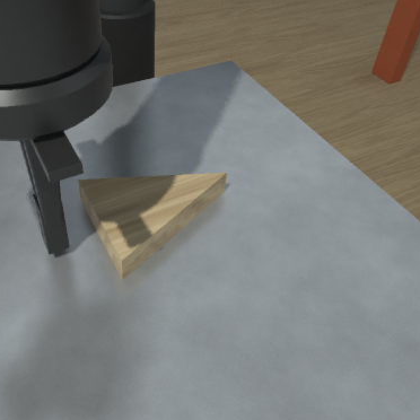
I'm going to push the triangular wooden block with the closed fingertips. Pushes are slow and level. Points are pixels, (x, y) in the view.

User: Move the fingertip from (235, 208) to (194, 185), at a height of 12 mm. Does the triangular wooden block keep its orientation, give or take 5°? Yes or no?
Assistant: No
